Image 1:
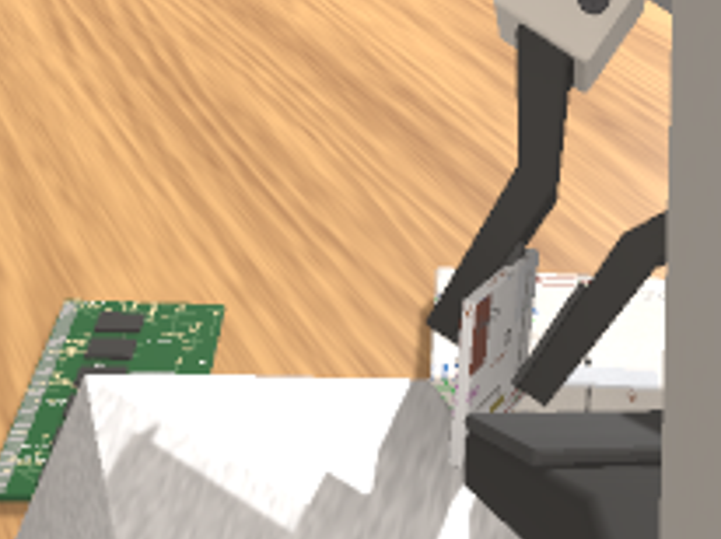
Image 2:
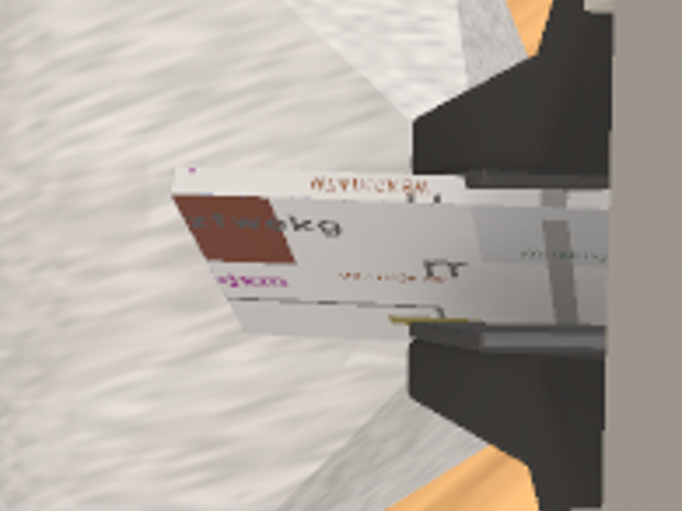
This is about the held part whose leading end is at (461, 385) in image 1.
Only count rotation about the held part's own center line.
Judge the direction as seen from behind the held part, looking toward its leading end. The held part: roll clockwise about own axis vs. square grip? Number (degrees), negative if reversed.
+25.7
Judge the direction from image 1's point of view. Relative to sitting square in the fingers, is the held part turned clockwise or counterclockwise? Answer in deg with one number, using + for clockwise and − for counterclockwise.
-25.7
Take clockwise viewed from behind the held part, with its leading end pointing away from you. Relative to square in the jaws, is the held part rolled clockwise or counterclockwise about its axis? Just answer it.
clockwise
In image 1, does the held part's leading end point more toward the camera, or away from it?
toward
